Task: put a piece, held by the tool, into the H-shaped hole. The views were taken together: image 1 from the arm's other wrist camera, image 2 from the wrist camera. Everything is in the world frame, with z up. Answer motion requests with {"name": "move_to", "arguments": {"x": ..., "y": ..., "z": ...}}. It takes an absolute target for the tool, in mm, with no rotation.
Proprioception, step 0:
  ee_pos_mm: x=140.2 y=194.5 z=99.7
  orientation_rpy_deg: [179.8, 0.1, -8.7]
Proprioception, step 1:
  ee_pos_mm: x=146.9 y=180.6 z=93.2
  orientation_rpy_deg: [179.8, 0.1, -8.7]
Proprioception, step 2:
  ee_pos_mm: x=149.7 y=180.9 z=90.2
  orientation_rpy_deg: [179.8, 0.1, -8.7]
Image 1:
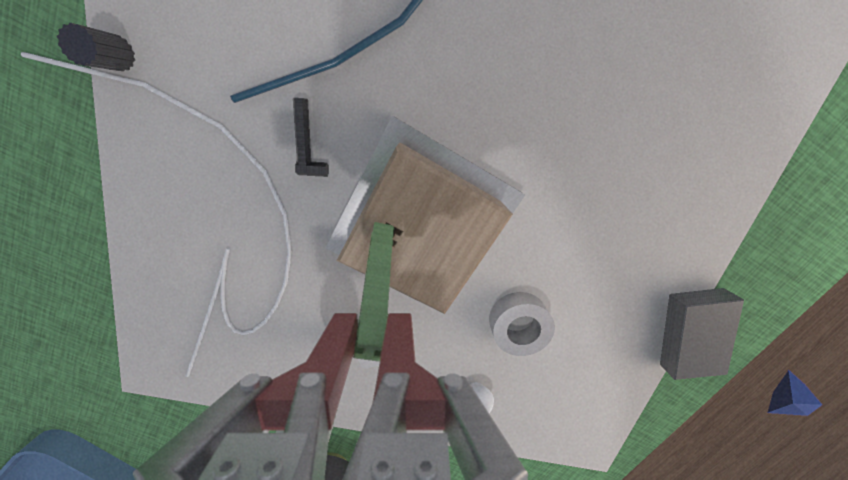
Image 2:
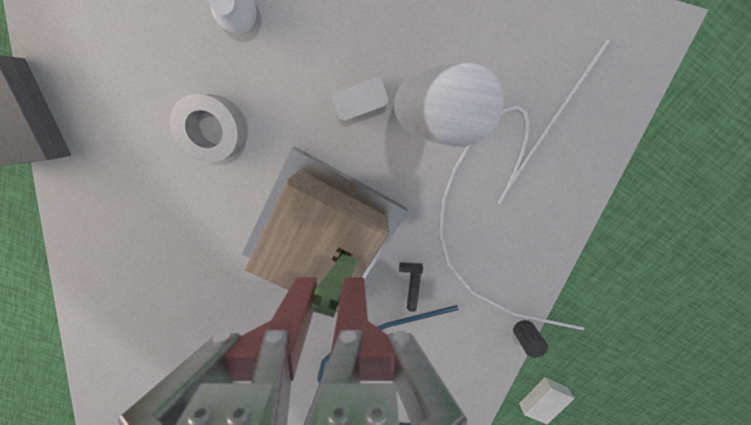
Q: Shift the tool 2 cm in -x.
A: {"name": "move_to", "arguments": {"x": 129.7, "y": 180.9, "z": 90.2}}
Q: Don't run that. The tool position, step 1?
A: x=146.9 y=180.6 z=93.2
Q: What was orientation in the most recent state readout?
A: [179.8, 0.1, -8.7]
